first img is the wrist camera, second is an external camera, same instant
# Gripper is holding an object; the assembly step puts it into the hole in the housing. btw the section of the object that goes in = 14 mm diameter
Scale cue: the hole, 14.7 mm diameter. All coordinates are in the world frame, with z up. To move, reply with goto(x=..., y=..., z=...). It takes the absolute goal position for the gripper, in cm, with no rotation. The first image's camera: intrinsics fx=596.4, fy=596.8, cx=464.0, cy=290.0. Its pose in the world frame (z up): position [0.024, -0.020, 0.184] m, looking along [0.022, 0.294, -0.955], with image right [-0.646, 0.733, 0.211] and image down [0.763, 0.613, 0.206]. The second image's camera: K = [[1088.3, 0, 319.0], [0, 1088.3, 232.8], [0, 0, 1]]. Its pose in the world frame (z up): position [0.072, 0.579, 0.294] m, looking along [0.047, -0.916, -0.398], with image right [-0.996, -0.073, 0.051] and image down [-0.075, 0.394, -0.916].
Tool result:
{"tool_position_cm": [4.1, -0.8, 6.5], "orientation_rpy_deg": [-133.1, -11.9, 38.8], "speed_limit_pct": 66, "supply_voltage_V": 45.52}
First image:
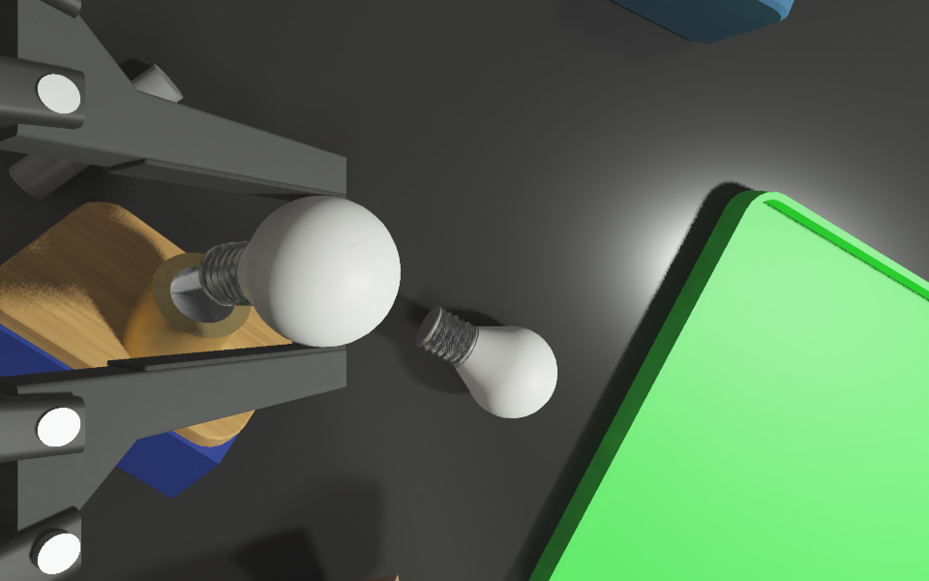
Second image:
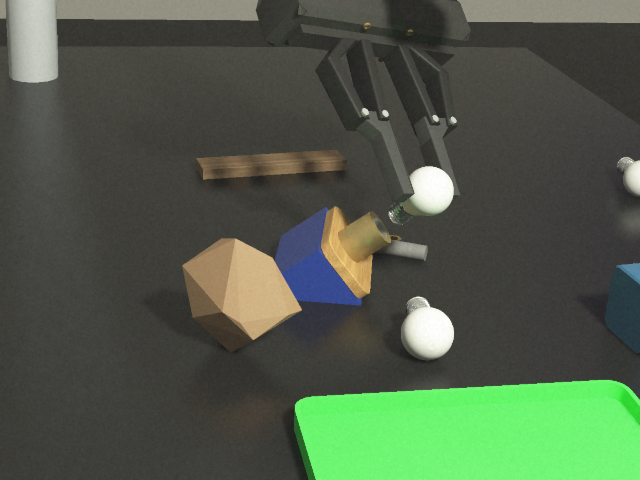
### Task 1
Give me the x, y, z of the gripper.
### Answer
[4.1, -0.8, 6.5]
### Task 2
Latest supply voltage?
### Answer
45.52 V
